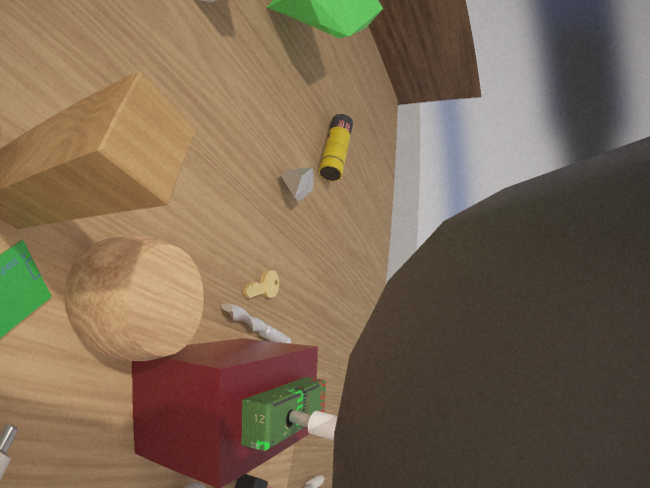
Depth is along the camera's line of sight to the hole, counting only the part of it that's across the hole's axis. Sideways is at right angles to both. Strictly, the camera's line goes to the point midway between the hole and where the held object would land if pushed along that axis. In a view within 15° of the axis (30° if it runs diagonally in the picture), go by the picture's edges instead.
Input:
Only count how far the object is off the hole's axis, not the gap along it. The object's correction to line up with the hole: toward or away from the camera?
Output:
Away
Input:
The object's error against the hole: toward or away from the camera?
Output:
Toward
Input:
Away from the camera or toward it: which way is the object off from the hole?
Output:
toward
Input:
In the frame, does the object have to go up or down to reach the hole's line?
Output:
It has to go down in the frame.
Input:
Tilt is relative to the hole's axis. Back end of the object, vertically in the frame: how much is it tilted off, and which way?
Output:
5°, down
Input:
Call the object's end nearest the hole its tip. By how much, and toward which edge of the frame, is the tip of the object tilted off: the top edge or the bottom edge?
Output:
5° toward the top edge
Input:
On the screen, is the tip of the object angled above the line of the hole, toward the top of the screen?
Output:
Yes
